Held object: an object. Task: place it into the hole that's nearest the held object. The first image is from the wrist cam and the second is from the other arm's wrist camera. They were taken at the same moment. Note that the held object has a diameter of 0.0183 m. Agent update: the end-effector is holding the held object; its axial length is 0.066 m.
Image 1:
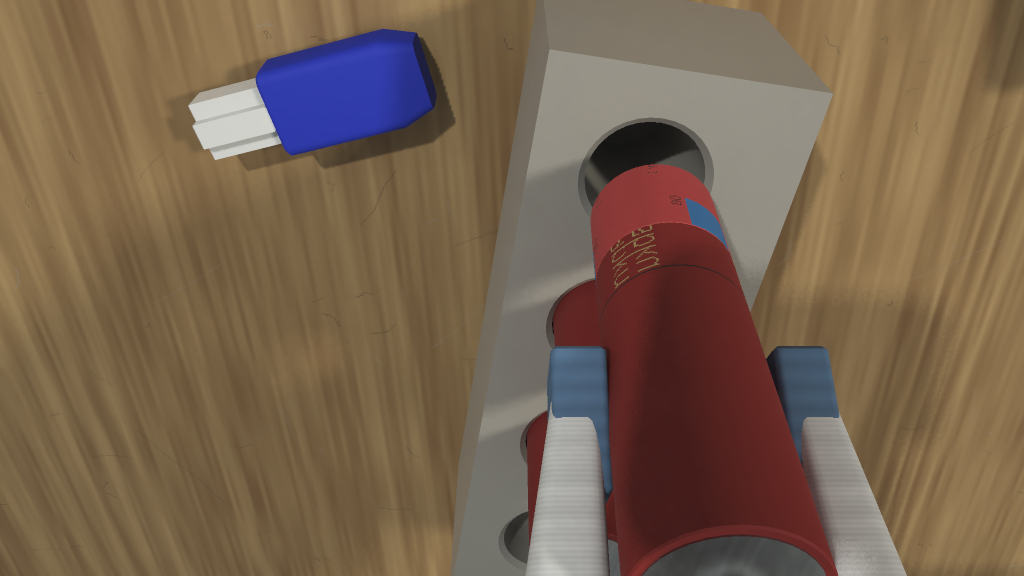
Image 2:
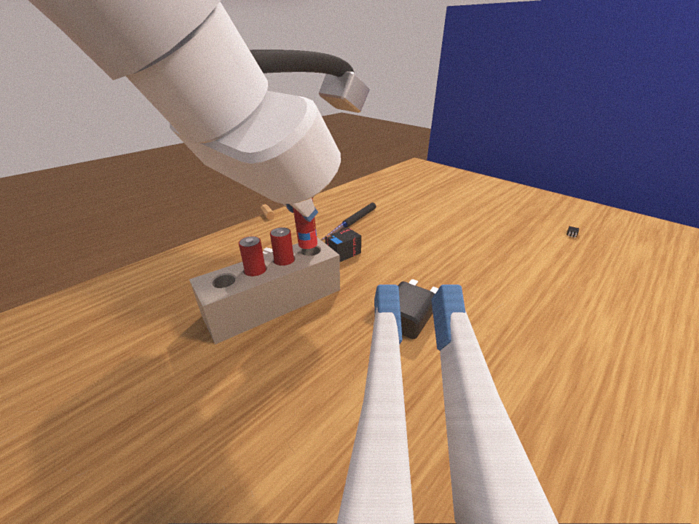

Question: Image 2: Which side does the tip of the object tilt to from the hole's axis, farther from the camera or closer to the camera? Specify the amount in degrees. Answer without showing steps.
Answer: closer, 0.8°

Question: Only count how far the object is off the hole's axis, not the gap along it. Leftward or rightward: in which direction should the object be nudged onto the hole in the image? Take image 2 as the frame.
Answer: Rightward

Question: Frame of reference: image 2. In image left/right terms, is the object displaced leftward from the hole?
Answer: Yes

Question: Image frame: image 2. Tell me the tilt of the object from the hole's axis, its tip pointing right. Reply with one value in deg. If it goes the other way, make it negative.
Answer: 2.2

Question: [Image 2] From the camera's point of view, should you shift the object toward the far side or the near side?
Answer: The far side

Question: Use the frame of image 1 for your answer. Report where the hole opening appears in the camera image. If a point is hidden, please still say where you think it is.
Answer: (645, 181)

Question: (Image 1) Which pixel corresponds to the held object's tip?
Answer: (651, 218)

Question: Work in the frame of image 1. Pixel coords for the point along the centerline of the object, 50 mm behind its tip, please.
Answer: (703, 468)

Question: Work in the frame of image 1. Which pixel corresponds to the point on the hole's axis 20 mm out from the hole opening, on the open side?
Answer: (665, 247)

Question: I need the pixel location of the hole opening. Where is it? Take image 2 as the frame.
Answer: (310, 250)

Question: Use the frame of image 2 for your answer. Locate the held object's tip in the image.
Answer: (308, 244)

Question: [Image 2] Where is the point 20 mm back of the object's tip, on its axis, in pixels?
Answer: (305, 225)

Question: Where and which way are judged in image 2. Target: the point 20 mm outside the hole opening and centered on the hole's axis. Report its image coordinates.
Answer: (309, 231)

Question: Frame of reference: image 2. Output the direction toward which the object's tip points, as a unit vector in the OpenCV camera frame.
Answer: [0.04, 0.83, 0.55]

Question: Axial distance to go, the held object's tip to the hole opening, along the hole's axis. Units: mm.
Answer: 7.5 mm

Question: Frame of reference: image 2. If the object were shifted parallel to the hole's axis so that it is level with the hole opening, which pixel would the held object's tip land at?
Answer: (308, 250)

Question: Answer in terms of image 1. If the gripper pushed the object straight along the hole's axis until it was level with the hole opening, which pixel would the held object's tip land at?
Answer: (645, 195)
